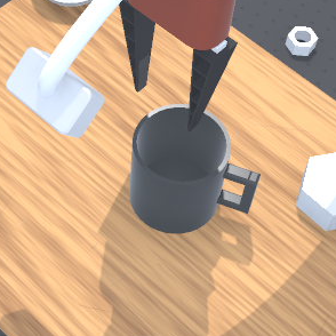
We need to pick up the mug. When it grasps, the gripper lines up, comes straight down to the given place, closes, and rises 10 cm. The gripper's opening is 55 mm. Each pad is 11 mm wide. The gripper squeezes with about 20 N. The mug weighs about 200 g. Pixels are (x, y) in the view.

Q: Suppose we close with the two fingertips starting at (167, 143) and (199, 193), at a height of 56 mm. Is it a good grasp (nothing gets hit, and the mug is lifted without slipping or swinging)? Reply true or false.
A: false
